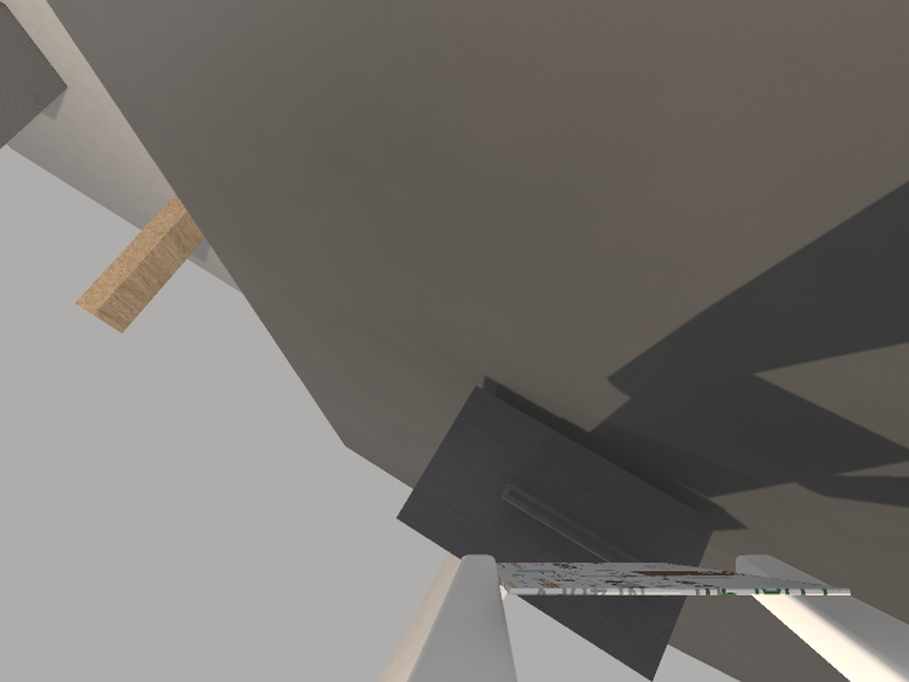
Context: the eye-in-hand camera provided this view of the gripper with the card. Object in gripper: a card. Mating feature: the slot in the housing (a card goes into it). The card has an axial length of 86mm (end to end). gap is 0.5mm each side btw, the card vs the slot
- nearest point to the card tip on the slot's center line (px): (586, 538)
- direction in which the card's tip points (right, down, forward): [0.01, 0.34, 0.94]
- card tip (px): (574, 563)
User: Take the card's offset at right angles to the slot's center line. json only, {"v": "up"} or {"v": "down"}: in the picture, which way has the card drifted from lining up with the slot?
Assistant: {"v": "down"}
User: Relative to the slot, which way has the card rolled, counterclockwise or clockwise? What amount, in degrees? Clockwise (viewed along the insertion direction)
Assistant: counterclockwise, 30.7°
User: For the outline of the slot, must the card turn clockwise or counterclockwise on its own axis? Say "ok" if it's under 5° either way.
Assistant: clockwise
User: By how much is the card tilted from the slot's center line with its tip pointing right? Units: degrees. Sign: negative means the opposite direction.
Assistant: +0.8
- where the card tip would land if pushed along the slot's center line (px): (574, 563)
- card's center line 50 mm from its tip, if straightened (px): (621, 571)
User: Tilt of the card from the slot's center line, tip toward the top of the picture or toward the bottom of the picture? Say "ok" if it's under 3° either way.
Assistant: ok
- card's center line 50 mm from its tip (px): (618, 575)
